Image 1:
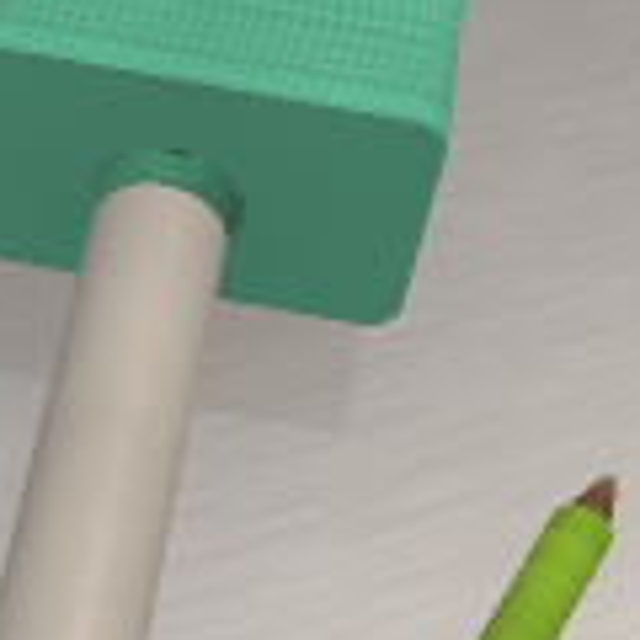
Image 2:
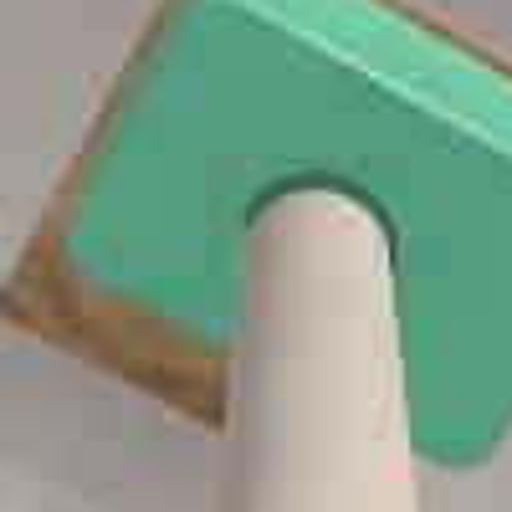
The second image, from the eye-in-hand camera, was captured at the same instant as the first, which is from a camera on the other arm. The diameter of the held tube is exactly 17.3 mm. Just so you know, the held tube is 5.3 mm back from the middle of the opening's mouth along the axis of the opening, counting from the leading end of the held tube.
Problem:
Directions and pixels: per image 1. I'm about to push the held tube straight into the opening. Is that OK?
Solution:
Yes. It's lined up and straight, so push it straight in.
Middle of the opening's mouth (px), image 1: x=167, y=206
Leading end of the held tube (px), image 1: x=158, y=233
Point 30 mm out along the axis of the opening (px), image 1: x=127, y=385
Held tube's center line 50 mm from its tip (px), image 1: x=86, y=555
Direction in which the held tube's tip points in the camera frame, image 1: [0.17, -0.80, 0.57]
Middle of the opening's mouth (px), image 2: x=314, y=251
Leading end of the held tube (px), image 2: x=314, y=260
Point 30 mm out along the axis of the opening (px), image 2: x=315, y=338
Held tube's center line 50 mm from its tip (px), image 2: x=315, y=427
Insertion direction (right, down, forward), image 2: [0.00, -0.47, 0.88]
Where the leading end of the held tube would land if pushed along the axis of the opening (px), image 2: x=314, y=246
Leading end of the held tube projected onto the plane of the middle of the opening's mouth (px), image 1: x=165, y=203
